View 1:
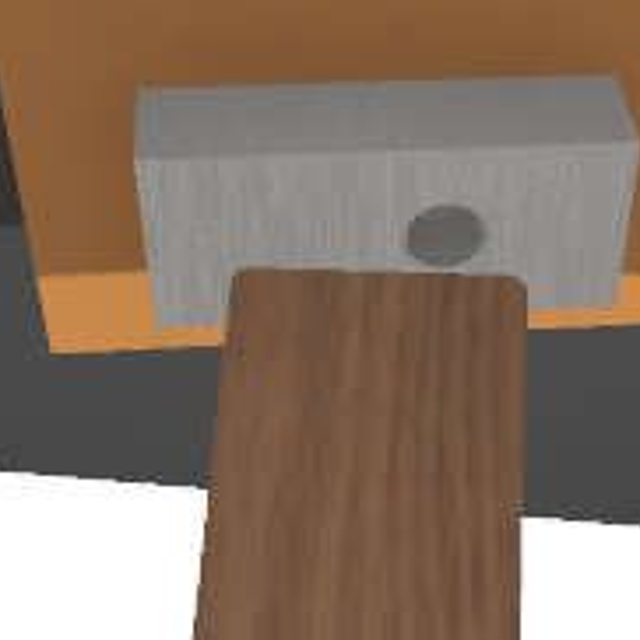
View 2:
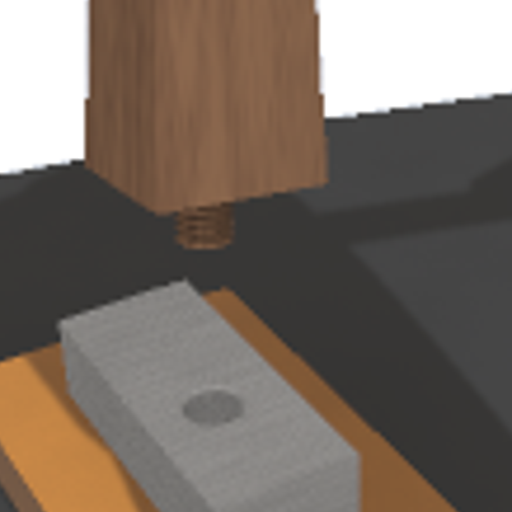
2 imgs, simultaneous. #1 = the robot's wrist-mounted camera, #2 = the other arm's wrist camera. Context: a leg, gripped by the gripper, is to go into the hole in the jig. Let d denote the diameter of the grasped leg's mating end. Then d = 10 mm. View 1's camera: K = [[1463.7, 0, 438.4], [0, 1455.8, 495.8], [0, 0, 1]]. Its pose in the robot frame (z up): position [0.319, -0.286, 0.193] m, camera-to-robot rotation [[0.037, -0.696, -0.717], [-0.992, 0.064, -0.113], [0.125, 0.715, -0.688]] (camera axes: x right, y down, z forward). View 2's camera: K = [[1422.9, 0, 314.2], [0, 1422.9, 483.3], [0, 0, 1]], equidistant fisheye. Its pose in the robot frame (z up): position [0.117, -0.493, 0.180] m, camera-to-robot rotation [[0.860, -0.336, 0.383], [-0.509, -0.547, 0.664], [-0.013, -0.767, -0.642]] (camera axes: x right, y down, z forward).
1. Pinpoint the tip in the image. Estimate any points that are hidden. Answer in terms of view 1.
[382, 332]
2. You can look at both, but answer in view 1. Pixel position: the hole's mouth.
[445, 240]
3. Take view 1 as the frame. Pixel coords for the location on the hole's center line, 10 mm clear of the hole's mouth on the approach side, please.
[455, 285]
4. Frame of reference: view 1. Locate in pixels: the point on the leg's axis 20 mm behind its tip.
[376, 433]
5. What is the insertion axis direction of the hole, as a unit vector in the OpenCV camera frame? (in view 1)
[-0.12, -0.71, 0.69]
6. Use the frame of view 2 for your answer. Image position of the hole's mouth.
[212, 404]
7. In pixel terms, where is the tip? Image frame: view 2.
[204, 240]
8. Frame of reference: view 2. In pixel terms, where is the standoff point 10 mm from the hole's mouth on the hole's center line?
[209, 358]
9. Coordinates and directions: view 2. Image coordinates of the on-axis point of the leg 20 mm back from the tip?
[202, 128]
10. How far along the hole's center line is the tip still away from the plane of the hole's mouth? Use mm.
26.0 mm
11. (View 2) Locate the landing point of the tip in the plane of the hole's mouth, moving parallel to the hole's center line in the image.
[212, 363]
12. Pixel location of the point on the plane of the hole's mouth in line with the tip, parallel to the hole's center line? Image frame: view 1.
[363, 207]
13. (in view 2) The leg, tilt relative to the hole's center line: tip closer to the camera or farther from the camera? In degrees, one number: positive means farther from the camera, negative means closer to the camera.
-10
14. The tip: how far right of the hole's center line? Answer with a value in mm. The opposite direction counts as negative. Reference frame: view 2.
0.5
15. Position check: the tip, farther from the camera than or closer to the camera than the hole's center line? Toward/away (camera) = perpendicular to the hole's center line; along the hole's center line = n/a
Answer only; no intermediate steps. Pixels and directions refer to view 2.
Farther
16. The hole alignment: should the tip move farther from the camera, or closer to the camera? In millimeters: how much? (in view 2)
12.7 mm closer
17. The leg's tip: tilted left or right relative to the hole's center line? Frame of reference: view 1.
Right
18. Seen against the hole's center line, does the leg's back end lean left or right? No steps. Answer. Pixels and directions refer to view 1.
Left
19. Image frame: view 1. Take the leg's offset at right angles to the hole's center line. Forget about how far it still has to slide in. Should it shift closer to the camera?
No
